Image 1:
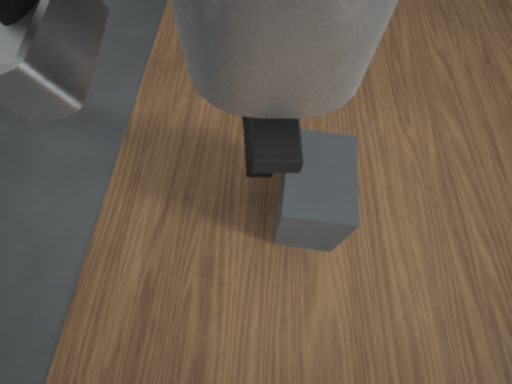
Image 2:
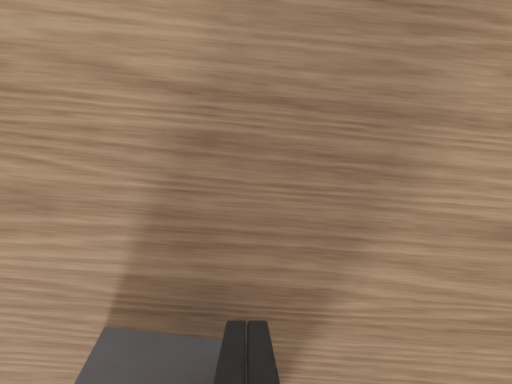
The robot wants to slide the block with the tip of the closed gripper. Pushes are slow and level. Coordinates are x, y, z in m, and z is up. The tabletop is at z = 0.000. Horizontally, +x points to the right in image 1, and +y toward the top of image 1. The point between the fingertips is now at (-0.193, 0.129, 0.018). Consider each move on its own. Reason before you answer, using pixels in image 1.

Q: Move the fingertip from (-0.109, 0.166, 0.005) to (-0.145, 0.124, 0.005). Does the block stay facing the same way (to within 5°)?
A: Center of mass: (311, 194)
Path: (363, 140) to (323, 186)
Looking along the push, its line passes 0.001 m left of the center of mass.
That leaves almost no lever to turn it.
Answer: Yes

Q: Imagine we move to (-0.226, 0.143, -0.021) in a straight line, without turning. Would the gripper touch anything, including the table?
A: Path of the gripper's tip: (259, 171) to (219, 178)
Height above the table: 0.018 m to -0.021 m
After 0.025 m, a finger hits the table at (230, 175).
Answer: Yes
